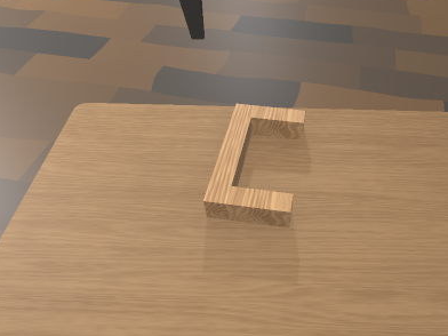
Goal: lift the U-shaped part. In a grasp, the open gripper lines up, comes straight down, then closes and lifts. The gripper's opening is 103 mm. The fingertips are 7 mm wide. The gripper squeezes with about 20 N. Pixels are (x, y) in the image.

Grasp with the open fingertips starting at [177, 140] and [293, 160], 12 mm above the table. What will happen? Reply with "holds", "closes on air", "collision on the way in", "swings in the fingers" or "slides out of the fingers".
holds
